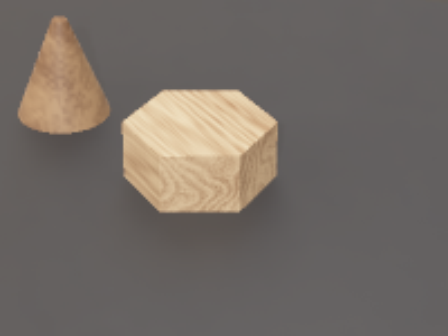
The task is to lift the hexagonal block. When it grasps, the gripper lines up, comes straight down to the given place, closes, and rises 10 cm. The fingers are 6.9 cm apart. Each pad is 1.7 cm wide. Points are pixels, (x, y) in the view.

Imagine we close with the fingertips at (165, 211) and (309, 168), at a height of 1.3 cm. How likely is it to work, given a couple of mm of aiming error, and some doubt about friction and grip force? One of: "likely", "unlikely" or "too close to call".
unlikely
